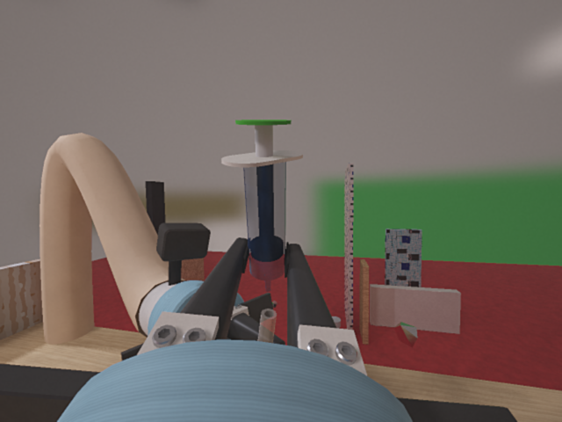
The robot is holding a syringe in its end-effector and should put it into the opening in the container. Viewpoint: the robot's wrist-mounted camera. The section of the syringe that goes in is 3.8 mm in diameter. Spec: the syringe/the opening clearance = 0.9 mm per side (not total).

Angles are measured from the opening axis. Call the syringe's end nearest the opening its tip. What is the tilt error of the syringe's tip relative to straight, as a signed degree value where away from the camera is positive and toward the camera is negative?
+9.3°

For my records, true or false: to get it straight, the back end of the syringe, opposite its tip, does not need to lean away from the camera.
False

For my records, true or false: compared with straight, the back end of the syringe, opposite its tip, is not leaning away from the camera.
True

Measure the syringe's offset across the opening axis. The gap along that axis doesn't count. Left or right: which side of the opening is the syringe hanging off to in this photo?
left

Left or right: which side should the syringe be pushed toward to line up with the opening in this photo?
right

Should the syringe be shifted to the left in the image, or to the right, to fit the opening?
It should be shifted to the right.

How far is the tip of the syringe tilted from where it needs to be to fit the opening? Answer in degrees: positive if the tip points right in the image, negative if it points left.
+6.6°
